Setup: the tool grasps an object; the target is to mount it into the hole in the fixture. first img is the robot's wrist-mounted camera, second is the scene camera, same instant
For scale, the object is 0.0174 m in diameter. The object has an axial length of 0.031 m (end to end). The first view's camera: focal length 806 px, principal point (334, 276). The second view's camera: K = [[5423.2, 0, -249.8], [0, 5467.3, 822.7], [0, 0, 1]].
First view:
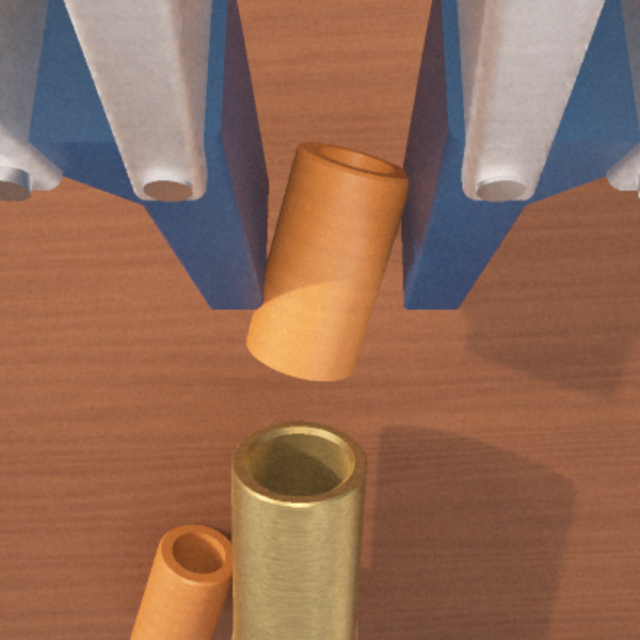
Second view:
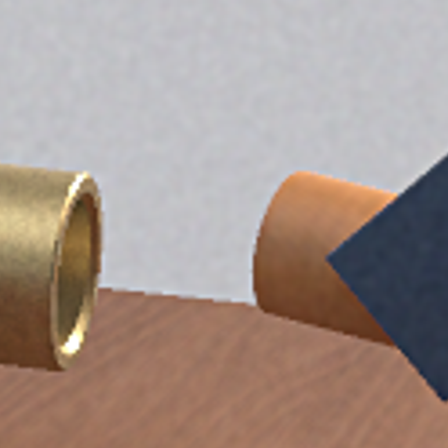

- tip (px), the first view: (300, 353)
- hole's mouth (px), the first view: (299, 459)
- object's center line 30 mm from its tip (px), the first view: (353, 169)
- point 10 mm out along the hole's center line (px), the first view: (300, 411)
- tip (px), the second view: (286, 242)
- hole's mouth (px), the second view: (77, 273)
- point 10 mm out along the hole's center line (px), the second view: (157, 282)
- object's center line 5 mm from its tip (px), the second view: (323, 252)
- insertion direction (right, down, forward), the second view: [-0.95, -0.14, 0.28]
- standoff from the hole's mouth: 25.2 mm
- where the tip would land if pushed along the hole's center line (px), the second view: (82, 218)
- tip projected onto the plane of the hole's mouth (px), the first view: (297, 483)
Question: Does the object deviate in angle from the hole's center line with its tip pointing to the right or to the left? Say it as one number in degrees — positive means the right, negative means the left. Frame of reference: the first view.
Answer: -13
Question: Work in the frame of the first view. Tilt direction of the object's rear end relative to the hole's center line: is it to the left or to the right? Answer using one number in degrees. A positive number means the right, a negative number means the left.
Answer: 13
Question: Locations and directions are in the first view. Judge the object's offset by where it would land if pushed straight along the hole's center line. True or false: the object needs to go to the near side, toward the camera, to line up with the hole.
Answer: False
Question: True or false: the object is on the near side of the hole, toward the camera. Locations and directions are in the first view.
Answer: True
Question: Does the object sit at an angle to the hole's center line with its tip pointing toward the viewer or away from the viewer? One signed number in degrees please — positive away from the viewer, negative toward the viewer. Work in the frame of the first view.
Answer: -5
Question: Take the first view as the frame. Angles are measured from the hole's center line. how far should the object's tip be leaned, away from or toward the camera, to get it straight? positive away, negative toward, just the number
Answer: +5°
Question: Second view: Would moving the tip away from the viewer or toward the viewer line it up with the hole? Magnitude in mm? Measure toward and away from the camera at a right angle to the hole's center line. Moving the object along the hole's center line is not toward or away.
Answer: away, 0.8 mm
